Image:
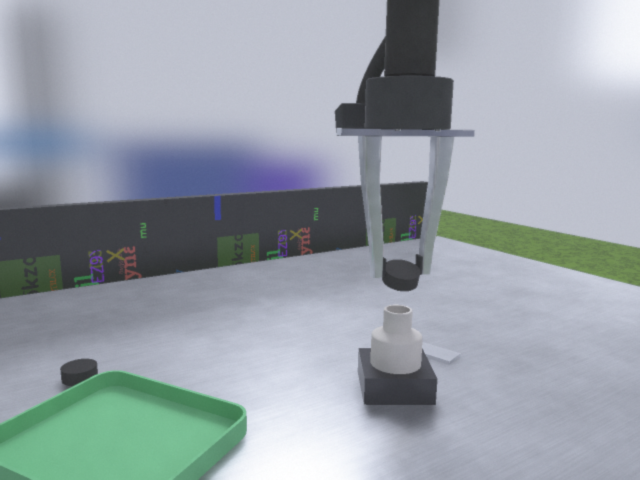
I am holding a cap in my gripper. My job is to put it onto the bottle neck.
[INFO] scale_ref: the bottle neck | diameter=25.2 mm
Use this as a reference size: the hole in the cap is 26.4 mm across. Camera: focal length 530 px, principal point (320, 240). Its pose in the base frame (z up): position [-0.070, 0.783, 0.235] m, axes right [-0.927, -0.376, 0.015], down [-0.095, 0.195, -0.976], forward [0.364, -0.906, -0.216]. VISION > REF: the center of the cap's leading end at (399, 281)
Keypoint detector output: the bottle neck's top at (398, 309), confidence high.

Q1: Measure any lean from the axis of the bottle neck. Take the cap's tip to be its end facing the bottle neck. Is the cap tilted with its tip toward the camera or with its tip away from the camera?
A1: It's tilted 16.4° with its tip away from the camera.
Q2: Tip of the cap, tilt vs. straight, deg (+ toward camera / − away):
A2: -16.4°
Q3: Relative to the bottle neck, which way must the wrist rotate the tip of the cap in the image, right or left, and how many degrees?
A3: Right, 7.3 degrees
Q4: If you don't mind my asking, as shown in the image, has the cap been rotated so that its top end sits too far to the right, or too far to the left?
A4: Its top end sits 7.3° too far to the right.
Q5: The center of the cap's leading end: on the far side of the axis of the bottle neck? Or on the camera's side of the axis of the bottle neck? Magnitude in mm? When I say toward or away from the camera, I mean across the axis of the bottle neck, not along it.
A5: Hard to tell from this view: probably between 13 mm to the camera's side and 1 mm to the camera's side. A closer look or another angle would help.
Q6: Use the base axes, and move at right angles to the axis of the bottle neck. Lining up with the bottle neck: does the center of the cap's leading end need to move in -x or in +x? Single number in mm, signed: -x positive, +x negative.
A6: -1
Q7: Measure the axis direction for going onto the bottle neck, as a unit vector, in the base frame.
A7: [0.00, 0.00, -1.00]
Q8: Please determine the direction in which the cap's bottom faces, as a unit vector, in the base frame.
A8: [0.19, -0.24, -0.95]
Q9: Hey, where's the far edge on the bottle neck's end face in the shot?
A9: (398, 304)
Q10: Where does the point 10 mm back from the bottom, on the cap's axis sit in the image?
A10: (401, 271)
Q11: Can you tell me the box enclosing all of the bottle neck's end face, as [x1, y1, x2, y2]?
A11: [384, 304, 412, 314]
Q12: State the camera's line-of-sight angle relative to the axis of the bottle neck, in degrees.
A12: 70.4 degrees
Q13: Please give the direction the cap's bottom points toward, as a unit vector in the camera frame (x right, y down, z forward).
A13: [-0.09, 0.86, 0.50]
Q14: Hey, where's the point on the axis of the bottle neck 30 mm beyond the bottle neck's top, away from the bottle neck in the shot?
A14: (399, 276)
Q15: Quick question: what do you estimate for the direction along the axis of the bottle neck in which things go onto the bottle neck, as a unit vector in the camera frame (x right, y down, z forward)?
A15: [-0.01, 0.98, 0.22]
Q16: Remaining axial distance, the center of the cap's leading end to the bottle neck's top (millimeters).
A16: 27 mm
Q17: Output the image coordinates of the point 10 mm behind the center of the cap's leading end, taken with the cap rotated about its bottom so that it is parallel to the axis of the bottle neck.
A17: (400, 270)
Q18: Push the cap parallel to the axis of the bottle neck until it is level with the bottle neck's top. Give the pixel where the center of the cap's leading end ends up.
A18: (398, 310)
